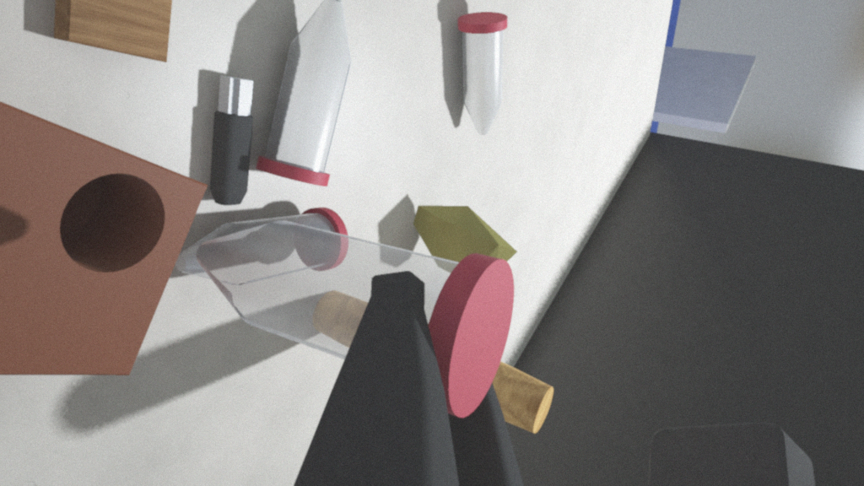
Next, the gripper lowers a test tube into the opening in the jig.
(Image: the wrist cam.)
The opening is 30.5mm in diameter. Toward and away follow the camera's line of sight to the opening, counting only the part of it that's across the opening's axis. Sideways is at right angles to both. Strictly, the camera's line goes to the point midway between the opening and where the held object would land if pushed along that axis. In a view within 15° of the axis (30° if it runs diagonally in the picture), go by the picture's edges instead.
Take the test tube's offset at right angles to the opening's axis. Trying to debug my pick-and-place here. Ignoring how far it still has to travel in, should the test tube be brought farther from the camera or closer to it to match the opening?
Closer

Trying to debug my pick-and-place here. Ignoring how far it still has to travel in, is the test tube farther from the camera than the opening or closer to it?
Farther

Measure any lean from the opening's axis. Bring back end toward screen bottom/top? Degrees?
Toward screen bottom, 5°

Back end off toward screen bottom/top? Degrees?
Toward screen top, 5°

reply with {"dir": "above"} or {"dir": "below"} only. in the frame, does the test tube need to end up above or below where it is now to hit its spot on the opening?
{"dir": "below"}

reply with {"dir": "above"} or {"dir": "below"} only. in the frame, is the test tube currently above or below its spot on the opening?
{"dir": "above"}
